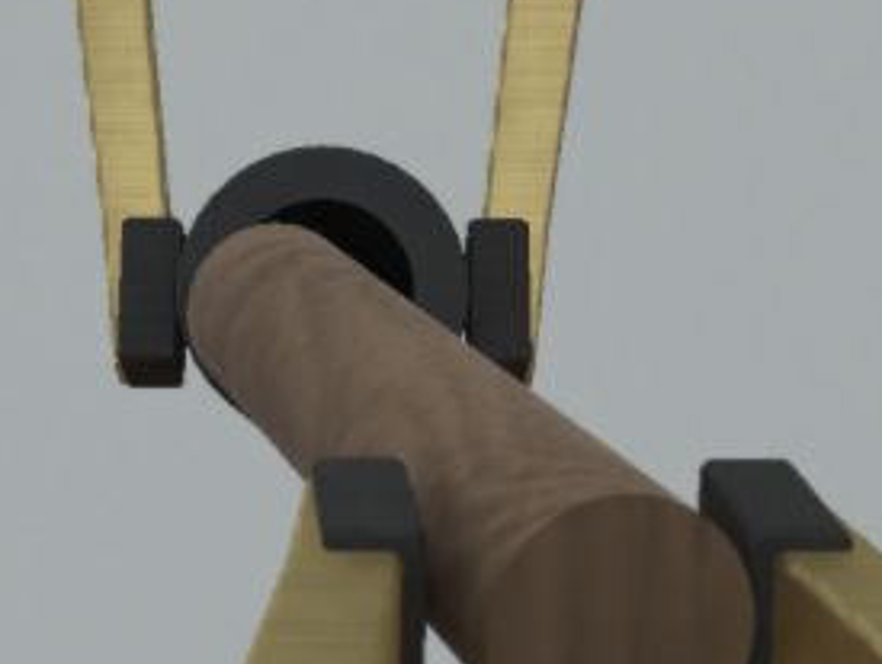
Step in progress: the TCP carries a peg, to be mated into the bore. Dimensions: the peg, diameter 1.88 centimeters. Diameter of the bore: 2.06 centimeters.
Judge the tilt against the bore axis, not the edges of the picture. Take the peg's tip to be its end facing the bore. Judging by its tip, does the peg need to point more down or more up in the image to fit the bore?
down
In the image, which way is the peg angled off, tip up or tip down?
Tip up
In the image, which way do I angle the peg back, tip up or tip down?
Tip down
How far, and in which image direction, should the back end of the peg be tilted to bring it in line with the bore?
15° to the left
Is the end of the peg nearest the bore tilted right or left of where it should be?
left
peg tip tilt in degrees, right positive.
-15
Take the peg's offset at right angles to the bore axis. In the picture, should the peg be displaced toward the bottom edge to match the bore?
No
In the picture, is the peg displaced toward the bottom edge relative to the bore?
Yes
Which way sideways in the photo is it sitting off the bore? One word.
left
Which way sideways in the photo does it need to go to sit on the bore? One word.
right
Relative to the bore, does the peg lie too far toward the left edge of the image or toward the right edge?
It lies too far toward the left edge.
